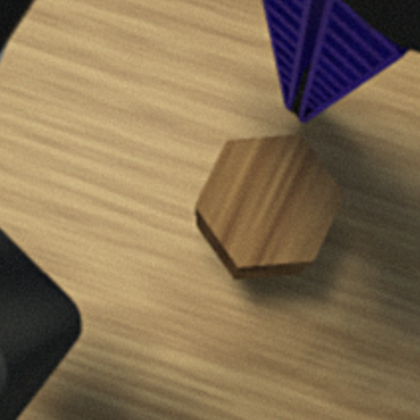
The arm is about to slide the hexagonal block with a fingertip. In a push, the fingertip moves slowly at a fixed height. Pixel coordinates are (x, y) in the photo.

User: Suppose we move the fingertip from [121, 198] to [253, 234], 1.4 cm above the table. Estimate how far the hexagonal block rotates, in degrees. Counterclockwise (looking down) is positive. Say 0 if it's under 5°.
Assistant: 21
